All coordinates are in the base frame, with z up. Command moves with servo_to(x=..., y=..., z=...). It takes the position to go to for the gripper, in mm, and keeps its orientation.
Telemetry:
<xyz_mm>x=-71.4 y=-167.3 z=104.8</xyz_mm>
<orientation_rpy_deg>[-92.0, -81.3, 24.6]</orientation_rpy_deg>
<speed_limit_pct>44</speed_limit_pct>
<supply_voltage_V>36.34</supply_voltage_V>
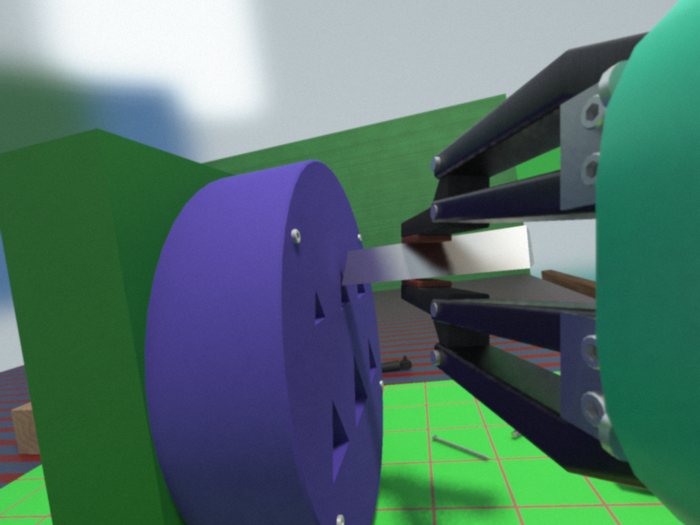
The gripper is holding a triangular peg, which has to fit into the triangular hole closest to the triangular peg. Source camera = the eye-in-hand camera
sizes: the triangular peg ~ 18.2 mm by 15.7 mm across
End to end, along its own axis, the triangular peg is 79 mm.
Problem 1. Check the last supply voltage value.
36.34 V
